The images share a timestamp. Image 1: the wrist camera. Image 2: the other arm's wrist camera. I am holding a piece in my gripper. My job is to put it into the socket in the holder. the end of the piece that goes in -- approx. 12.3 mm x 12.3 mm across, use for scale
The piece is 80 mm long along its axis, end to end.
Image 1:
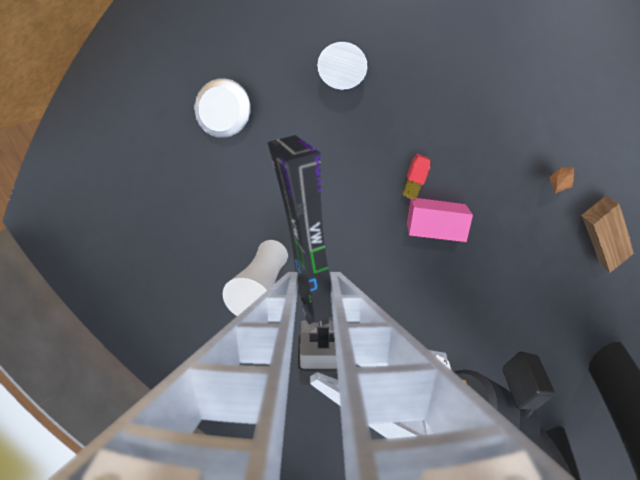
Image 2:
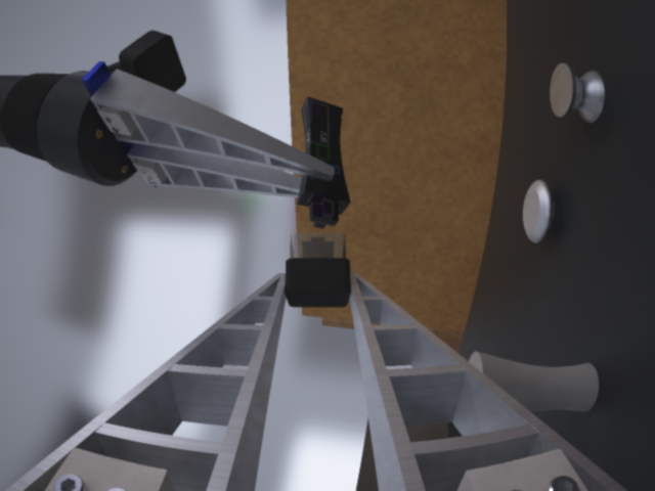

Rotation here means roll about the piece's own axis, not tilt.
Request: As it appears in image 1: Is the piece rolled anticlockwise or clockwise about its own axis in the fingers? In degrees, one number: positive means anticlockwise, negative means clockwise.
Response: 23
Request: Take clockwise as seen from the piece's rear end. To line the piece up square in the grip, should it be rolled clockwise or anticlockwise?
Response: clockwise
